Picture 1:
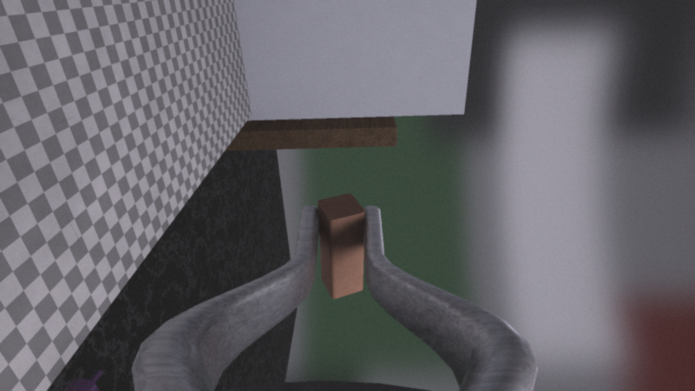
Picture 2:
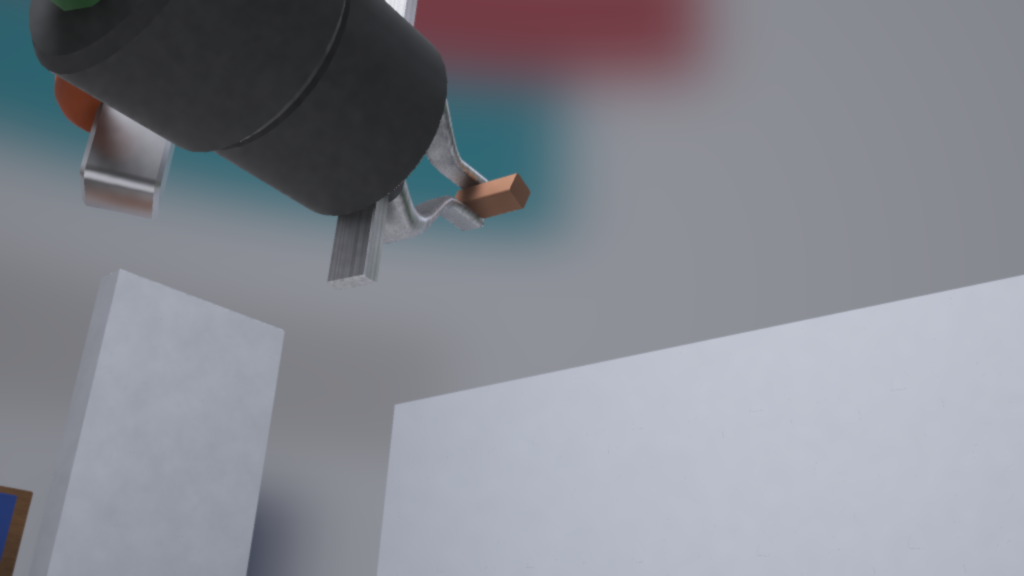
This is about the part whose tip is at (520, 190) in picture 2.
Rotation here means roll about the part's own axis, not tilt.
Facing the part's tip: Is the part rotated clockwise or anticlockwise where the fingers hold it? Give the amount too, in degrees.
23 degrees clockwise

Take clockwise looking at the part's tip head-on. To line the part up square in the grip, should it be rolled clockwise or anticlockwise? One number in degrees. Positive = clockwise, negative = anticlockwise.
-23
